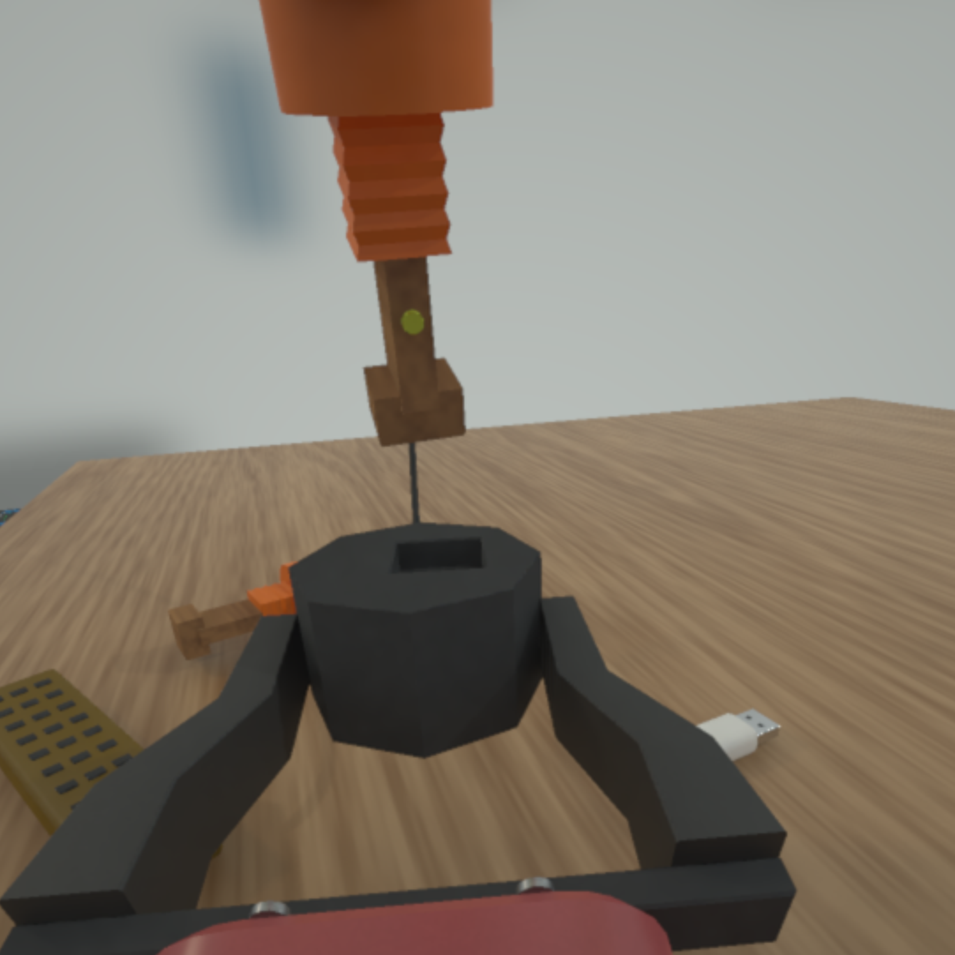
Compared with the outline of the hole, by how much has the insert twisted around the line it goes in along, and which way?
Anticlockwise, 11°.

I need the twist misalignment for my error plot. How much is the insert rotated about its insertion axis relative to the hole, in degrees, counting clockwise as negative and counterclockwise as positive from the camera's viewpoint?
11°

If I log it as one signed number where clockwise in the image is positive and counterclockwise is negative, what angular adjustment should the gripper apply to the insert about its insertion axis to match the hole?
11°

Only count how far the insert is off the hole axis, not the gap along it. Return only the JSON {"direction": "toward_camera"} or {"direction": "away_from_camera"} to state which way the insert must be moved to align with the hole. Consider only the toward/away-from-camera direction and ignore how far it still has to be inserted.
{"direction": "toward_camera"}

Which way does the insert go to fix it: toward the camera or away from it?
Toward the camera, 4.9 mm.

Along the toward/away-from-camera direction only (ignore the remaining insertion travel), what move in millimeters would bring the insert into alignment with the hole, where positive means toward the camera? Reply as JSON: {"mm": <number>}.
{"mm": 4.9}

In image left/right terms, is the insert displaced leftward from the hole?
Yes

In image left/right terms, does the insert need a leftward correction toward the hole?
No

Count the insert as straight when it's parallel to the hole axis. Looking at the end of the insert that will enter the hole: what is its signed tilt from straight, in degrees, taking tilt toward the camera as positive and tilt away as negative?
-16°
